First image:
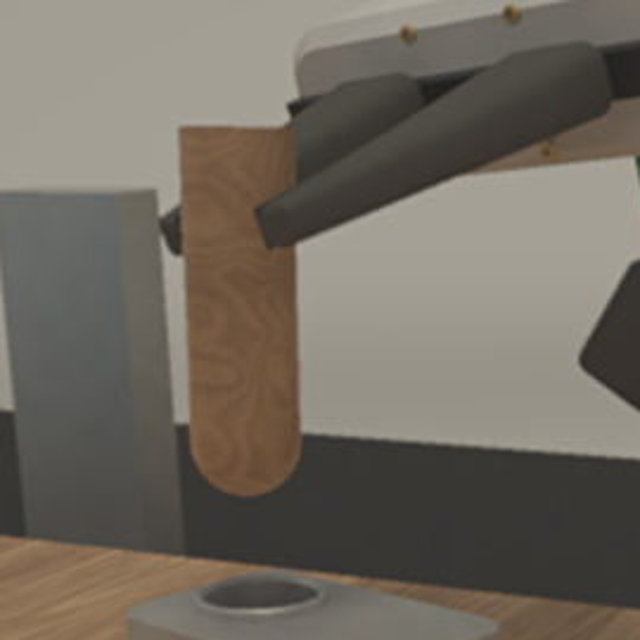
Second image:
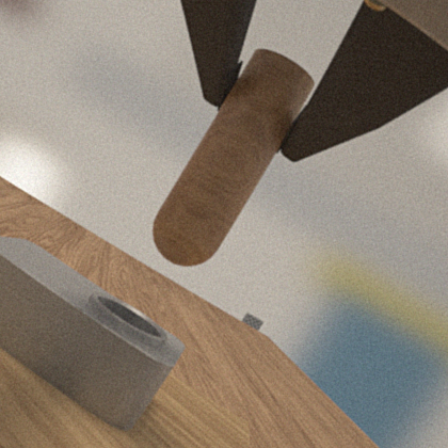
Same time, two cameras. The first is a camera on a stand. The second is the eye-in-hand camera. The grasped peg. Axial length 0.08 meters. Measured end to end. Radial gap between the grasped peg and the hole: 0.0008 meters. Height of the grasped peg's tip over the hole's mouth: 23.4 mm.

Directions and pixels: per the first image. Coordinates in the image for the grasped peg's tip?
[247, 493]
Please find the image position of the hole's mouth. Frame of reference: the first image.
[261, 591]
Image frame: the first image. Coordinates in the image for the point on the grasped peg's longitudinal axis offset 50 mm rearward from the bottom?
[240, 269]
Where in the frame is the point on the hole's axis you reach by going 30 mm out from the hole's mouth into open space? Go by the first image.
[253, 465]
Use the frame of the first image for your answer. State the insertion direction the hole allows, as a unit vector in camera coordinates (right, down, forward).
[0.02, 0.95, 0.32]
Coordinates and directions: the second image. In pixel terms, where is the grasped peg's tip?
[169, 260]
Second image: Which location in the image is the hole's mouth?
[130, 314]
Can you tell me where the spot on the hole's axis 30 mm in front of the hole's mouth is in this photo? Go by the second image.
[175, 242]
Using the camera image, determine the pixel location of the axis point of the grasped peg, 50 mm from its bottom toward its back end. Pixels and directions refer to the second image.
[243, 138]
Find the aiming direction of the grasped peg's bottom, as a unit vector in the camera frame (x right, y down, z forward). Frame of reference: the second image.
[-0.52, 0.85, 0.06]
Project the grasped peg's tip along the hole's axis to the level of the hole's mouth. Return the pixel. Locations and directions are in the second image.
[134, 316]
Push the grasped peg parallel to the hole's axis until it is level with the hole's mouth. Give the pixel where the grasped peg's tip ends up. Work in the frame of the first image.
[253, 591]
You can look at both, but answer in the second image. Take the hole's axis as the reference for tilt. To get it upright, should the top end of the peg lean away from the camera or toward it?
away
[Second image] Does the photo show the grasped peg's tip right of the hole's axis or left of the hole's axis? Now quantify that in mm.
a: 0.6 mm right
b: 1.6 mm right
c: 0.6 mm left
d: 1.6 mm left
b
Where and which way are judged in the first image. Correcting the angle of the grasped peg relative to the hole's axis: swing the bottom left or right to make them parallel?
Right
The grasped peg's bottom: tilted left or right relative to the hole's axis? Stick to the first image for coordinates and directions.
Left
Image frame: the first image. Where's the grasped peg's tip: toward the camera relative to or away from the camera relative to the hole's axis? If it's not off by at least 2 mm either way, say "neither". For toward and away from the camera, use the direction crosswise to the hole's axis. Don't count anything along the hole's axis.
neither
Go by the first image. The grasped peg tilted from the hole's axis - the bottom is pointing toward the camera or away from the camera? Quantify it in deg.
Toward, 1.7°
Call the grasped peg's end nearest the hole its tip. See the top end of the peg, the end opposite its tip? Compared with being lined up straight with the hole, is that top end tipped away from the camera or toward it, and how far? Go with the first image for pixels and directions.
Away from the camera, 1.7 degrees.
